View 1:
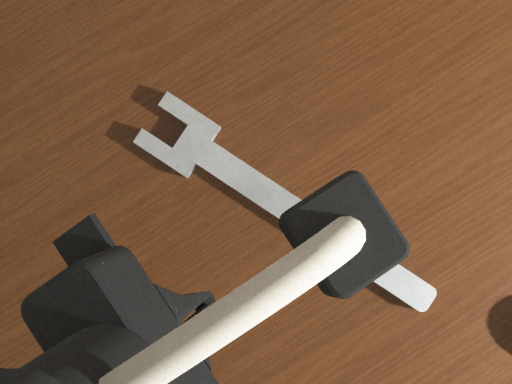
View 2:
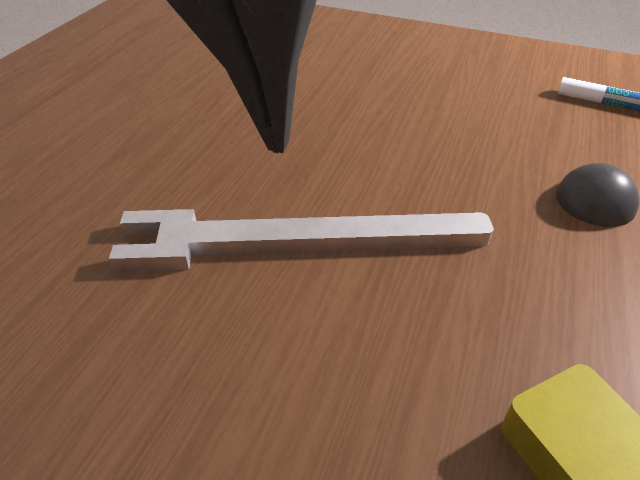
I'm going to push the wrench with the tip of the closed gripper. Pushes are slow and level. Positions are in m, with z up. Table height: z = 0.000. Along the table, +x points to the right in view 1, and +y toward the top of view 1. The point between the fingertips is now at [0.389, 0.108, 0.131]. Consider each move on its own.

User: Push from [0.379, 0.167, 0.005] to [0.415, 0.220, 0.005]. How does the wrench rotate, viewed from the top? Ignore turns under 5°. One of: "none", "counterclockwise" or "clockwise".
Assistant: clockwise

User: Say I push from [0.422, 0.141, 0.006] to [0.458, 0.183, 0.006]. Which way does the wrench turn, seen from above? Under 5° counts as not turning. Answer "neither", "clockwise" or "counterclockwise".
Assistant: counterclockwise

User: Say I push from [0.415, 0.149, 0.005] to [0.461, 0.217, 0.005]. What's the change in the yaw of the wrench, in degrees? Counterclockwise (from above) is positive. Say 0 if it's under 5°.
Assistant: -24

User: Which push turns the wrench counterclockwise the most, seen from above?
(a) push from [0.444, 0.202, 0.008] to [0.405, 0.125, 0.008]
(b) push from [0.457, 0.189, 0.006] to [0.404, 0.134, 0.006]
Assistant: (a)

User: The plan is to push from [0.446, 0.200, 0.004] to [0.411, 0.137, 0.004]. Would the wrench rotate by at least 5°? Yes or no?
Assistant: Yes

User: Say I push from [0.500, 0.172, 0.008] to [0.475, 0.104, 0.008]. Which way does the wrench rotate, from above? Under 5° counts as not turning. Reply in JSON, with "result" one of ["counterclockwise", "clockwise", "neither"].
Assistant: {"result": "clockwise"}

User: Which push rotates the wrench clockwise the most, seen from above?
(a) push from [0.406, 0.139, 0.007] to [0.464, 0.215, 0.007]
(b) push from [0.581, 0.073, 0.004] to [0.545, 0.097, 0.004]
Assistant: (a)

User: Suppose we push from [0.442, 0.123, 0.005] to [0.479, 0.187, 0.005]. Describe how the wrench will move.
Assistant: It slides, and turns counterclockwise by about 25° (seen from above).

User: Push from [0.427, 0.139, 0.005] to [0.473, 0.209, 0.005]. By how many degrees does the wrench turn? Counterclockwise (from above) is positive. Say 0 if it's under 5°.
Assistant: 30

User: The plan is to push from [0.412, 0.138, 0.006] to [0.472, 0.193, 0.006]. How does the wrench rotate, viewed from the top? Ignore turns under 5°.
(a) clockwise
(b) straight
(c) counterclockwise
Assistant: c
